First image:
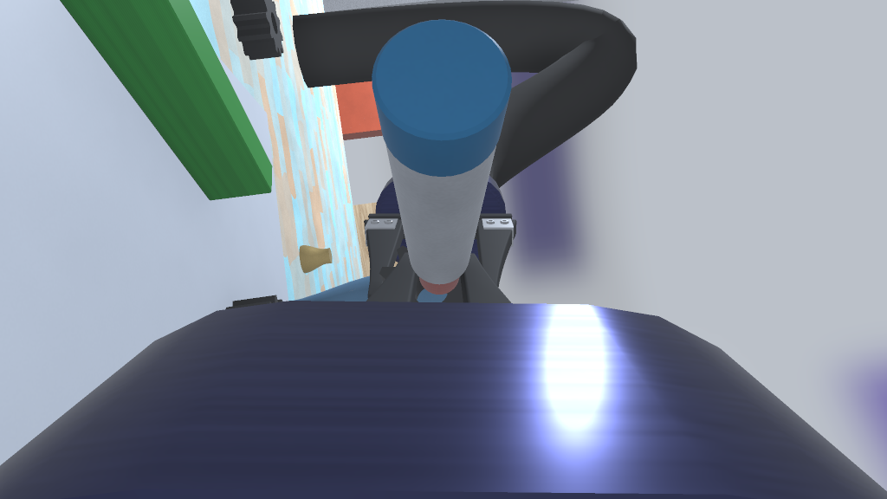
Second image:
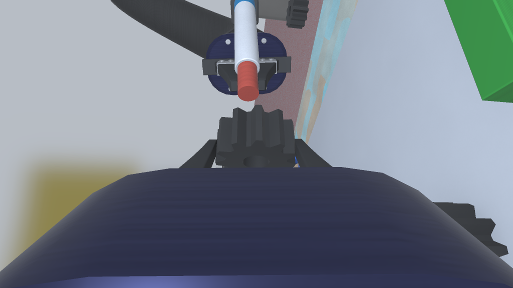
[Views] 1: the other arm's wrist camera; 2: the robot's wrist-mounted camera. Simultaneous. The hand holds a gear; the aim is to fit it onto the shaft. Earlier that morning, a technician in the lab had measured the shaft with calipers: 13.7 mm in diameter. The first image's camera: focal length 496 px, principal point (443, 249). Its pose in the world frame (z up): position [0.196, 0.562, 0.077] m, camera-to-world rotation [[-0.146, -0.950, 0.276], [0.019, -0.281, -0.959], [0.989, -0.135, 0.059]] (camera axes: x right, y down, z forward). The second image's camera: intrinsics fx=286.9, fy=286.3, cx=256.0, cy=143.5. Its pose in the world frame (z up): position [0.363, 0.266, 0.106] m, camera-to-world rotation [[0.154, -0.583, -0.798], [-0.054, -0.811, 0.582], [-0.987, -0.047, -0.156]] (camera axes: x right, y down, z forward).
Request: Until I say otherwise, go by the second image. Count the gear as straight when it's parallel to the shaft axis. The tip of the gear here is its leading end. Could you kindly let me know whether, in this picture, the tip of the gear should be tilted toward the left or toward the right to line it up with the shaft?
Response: The tip should be tilted toward the left.
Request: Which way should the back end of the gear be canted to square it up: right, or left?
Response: It should be canted right.
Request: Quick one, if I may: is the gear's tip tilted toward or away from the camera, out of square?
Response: Toward
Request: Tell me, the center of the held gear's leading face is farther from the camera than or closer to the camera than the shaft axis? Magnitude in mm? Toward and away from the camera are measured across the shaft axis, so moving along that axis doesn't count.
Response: Closer, 1.4 mm
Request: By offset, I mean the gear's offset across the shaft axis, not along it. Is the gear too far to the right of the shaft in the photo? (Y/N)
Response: Y
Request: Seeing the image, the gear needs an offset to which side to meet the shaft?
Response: The left
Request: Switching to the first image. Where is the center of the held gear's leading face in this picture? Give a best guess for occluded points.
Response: (430, 288)
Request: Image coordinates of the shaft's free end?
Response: (439, 274)
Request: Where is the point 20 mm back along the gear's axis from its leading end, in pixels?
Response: (432, 301)
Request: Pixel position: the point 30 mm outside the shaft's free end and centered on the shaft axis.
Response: (439, 292)
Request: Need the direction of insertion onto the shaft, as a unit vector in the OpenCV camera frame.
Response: [0.01, -0.28, -0.96]
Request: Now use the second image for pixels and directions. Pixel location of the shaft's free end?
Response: (248, 93)
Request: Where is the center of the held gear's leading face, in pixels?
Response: (255, 129)
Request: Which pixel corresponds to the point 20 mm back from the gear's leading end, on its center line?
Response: (255, 159)
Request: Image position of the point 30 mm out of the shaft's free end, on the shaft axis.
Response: (249, 130)
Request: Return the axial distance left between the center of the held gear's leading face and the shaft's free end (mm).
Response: 30.2 mm
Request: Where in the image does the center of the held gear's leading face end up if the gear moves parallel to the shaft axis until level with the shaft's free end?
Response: (253, 92)
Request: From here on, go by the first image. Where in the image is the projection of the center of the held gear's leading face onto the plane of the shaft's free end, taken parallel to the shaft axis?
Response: (429, 270)
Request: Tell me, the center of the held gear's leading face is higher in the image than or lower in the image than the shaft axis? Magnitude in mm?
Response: Higher, 1.5 mm
